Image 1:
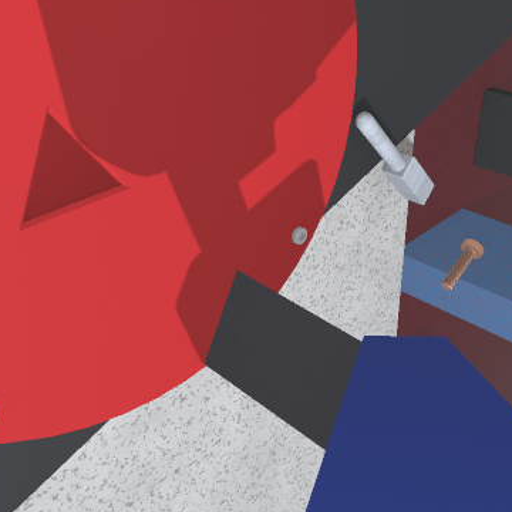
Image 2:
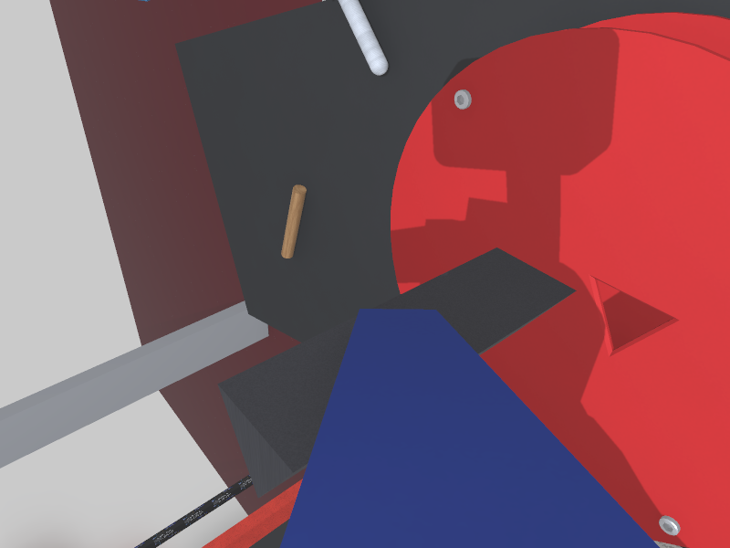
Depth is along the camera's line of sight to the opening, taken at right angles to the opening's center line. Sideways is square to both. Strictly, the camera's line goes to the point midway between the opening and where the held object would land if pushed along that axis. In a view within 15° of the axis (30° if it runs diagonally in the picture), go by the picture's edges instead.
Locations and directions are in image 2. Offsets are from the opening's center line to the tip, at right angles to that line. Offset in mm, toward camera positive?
16.6 mm

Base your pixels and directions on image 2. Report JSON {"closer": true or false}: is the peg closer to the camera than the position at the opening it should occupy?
{"closer": true}

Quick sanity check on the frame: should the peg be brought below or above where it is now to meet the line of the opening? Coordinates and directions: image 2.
Below

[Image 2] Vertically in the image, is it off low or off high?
High

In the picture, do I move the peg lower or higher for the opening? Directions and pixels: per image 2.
Move it lower in the picture.

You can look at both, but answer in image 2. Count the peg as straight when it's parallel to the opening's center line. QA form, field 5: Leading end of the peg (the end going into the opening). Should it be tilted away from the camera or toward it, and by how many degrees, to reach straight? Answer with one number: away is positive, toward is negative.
-2°

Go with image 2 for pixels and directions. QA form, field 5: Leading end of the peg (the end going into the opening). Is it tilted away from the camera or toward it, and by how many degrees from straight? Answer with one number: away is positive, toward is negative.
2°
